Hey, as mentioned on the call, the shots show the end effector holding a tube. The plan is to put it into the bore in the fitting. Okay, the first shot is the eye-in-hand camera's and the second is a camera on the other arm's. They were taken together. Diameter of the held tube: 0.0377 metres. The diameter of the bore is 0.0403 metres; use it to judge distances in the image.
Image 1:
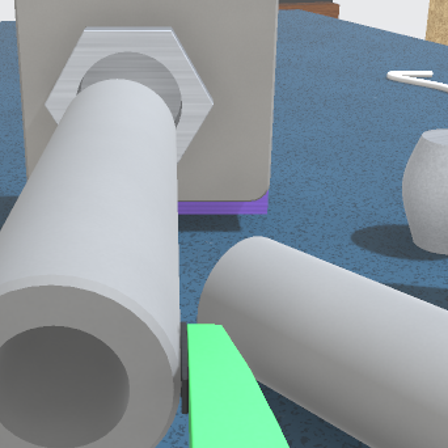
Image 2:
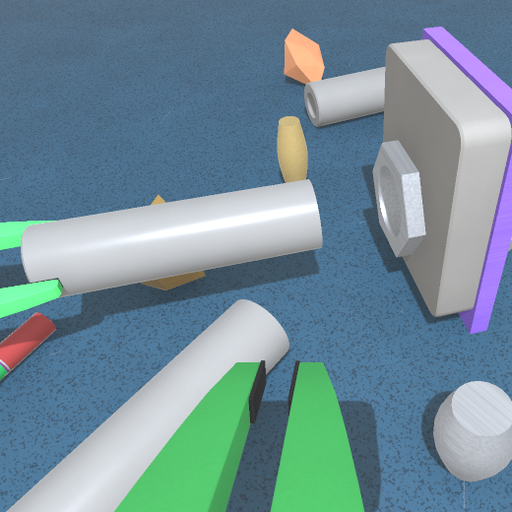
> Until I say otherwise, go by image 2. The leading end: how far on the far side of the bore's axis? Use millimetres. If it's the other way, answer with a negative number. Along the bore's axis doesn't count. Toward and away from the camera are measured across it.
1.0
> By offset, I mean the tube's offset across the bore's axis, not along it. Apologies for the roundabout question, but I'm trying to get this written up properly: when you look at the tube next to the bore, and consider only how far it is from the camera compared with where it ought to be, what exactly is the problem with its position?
It's too far from the camera
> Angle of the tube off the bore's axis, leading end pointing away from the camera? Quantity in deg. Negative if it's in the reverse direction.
0.1
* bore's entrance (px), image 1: (129, 104)
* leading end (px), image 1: (118, 135)
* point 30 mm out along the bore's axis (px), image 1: (124, 125)
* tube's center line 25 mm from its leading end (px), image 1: (112, 159)
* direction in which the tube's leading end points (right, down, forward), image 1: [0.00, -0.34, 0.94]
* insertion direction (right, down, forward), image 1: [0.00, -0.34, 0.94]
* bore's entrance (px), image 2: (389, 201)
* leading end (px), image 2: (314, 213)
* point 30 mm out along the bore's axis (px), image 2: (336, 211)
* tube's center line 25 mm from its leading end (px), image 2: (268, 222)
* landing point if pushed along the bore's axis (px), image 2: (388, 200)
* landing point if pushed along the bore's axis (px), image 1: (126, 105)
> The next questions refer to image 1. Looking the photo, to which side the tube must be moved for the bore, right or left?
Right
